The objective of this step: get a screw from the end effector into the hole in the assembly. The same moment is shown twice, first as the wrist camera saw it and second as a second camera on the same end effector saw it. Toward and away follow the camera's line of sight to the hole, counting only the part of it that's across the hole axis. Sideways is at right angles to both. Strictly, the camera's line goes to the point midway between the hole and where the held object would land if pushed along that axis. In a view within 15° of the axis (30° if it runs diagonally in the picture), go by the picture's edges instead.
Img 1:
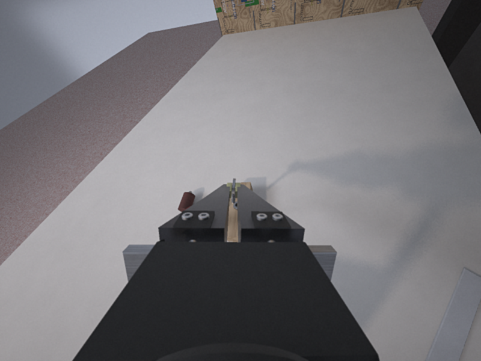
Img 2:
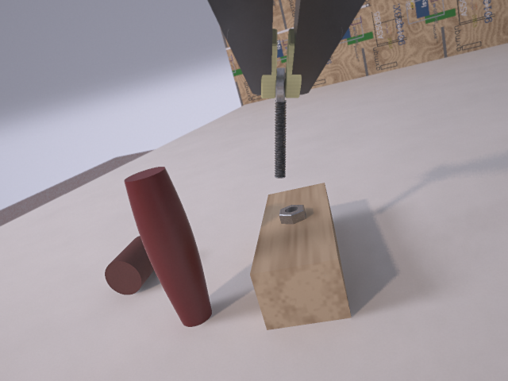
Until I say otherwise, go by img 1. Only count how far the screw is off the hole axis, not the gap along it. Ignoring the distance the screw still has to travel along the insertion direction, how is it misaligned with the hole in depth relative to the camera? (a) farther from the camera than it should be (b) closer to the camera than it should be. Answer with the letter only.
b
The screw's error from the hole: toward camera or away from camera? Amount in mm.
Toward camera, 3.2 mm.
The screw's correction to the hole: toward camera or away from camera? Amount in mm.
Away from camera, 3.2 mm.
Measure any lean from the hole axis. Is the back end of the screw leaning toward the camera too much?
Yes
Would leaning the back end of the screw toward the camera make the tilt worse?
Yes
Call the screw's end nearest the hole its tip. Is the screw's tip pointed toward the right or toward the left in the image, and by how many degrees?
Toward the left, 13°
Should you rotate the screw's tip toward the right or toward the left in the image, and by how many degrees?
Toward the right, 13°
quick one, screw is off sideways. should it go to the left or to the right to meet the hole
to the right
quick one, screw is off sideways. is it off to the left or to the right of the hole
to the left
